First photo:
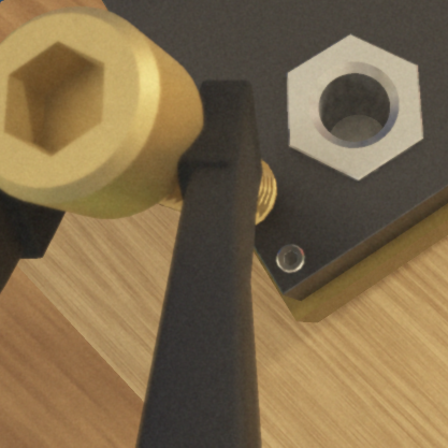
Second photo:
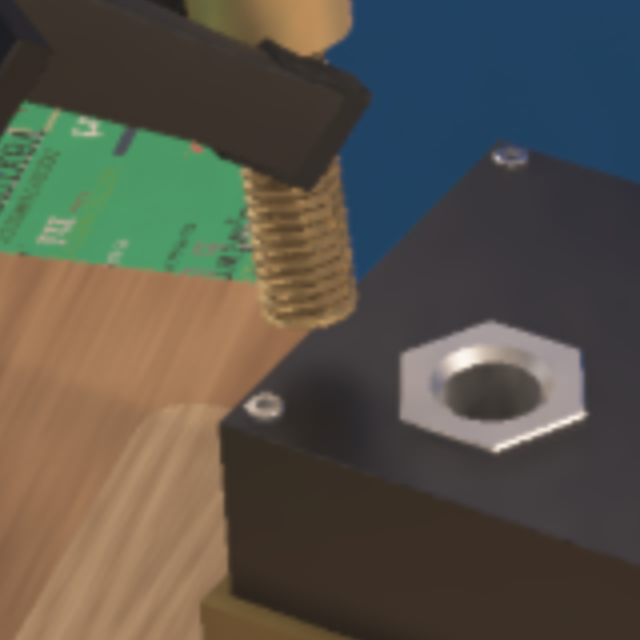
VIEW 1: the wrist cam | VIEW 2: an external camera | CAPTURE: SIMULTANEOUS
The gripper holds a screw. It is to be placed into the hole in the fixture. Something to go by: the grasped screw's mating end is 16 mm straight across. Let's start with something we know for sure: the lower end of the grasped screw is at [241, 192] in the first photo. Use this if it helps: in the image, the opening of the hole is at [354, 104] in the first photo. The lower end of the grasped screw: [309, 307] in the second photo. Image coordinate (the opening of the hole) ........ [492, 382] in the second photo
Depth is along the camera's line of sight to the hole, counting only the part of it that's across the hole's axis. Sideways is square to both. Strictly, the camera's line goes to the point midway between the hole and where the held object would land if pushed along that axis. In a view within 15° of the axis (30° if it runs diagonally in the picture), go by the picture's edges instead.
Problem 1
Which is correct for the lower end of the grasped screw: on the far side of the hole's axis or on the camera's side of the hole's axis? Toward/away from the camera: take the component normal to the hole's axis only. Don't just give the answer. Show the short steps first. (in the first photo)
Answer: The first photo: leading end at [241, 192], hole at [354, 104]
The second photo: leading end at [309, 307], hole at [492, 382]
Let g be the gap along the axis, d the offset away from the first photo's camera, and s the offset to the right in the first photo
s ≈ -29.4 mm
In the first photo it looks -15.5 mm out along the axis: 0.3 g + 0.91 d + 0.29 s = -15.5
In the second photo it looks 12.7 mm out along the axis: 0.79 g + 0.48 d - 0.39 s = 12.7
Solving: g = 7.8 mm, d = -10.2 mm
Final answer: camera's side
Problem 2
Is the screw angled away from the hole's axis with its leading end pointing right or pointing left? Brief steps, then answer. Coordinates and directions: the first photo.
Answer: Leading end at [241, 192]
50 mm back along its center line: [117, 129]
If it were straight, that would be at [173, 125]
The difference has a component of 55.0 px left
At about 7.45 px/mm, that's 55.0 / 7.45 = 7.4 mm
Its rear end leans asin(7.4 / 50) = 9° that way, so its leading end points right
Final answer: right
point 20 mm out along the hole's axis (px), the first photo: [350, 73]
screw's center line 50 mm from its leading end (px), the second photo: [271, 28]
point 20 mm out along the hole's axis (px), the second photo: [490, 284]
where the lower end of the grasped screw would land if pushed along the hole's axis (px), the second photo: [311, 345]
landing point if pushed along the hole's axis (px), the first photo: [247, 198]
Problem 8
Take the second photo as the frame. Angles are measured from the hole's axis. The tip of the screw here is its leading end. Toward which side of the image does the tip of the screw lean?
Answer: Right
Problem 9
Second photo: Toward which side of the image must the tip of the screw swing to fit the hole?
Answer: Left
